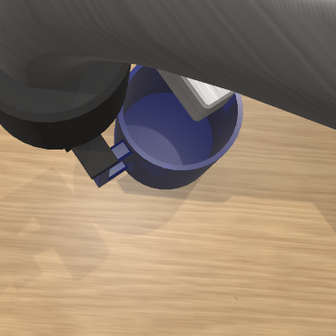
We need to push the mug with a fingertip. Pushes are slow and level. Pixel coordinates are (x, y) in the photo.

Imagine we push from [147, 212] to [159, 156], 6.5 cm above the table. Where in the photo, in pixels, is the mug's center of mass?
[164, 131]

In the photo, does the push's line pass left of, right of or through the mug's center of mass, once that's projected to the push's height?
Through it

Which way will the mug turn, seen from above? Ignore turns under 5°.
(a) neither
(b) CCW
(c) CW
a
